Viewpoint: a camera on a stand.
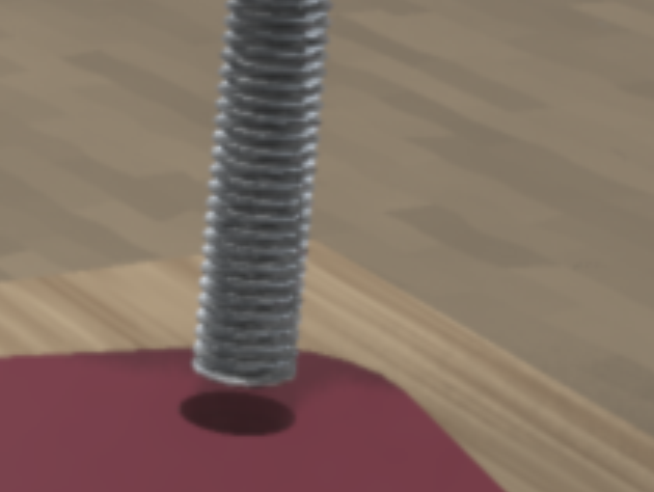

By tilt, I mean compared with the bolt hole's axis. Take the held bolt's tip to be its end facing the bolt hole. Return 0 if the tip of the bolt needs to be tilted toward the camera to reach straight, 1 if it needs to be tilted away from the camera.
1
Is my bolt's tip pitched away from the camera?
No.
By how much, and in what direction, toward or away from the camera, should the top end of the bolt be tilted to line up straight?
2° toward the camera
